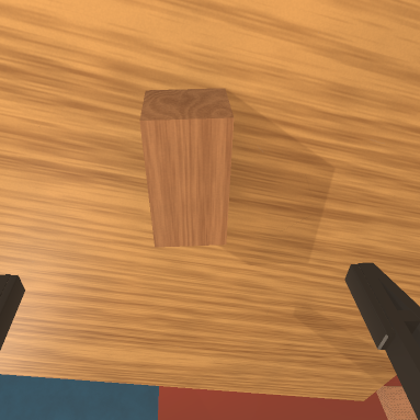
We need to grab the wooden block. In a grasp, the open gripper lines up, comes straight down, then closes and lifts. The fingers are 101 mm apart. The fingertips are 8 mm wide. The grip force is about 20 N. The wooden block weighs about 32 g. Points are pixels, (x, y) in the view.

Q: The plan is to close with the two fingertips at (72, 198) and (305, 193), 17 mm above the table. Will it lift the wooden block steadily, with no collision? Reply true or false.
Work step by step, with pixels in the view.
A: Way in: clear.
The fingers overlap it by 10 mm from their tips.
Width at the pads: 31 mm
Once gripped, the pads press on it head-on.
Weight: about 32 g
Center of mass: (188, 171), 10 mm horizontally from the middle of where it's gripped
The pads can hold that.
Answer: true
